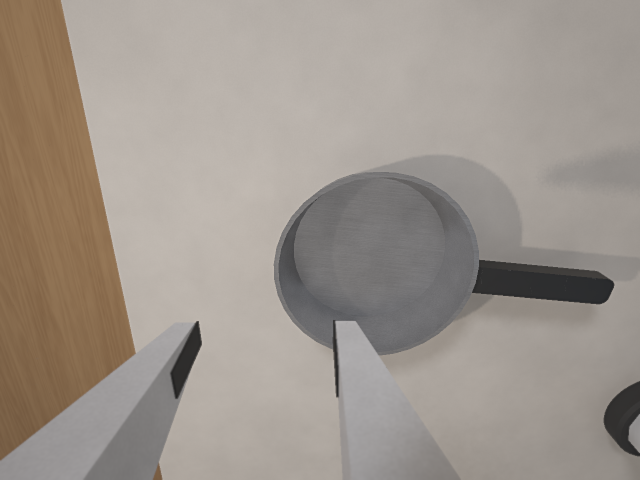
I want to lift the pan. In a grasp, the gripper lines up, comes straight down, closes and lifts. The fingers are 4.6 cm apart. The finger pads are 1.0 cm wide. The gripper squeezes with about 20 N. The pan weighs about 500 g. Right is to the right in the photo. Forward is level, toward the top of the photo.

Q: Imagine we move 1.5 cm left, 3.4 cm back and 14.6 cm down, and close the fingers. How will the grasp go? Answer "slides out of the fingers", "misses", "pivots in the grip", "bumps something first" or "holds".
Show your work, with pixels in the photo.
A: Open fingertips: [242, 251] and [304, 250]
Their height above the table: 3.3 cm
Way in: clear.
The fingers overlap it by 0.9 cm from their tips.
Width at the pads: 0.8 cm
Once gripped, the pads press on it about 15° from head-on.
Weight: about 500 g
Center of mass: [380, 258], 8.0 cm horizontally from the middle of where it's gripped
That's more twist than the pads can resist.
Answer: pivots in the grip

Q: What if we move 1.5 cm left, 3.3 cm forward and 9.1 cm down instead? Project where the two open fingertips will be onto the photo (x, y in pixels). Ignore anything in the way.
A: [213, 179] and [299, 178]

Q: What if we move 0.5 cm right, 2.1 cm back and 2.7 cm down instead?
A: [235, 335] and [341, 334]

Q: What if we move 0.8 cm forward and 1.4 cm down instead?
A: [208, 293] and [331, 292]

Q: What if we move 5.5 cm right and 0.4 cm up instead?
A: [359, 339] and [495, 338]
